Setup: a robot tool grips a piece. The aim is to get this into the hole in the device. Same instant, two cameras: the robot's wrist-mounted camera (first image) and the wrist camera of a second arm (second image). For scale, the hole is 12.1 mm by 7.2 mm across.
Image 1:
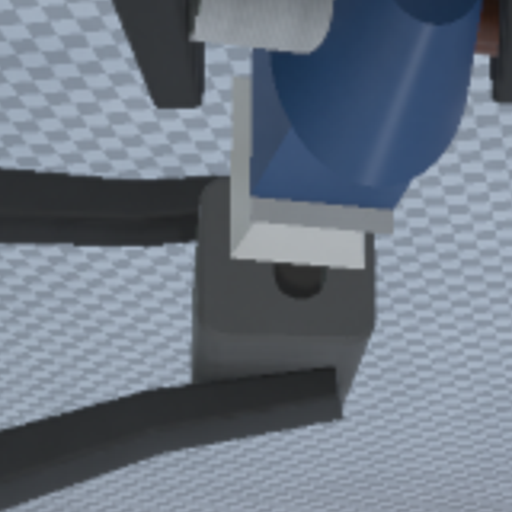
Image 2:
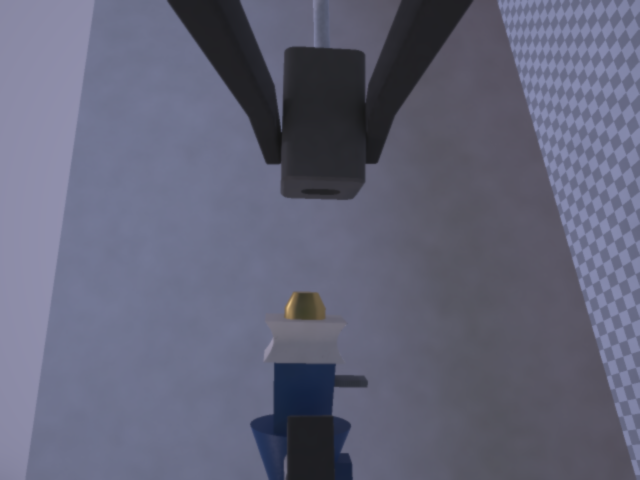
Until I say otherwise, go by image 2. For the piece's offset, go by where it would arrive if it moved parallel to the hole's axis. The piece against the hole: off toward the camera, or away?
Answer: toward the camera
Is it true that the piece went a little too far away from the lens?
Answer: No
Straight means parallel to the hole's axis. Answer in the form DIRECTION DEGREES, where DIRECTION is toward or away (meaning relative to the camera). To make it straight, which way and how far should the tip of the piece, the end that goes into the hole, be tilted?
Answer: away 9
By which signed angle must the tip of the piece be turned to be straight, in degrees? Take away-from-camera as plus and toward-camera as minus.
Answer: +9°
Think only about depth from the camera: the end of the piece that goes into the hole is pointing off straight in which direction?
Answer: Toward the camera
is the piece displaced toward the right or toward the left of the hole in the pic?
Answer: toward the left
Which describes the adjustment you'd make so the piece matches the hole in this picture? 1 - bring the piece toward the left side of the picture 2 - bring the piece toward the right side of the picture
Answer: 2
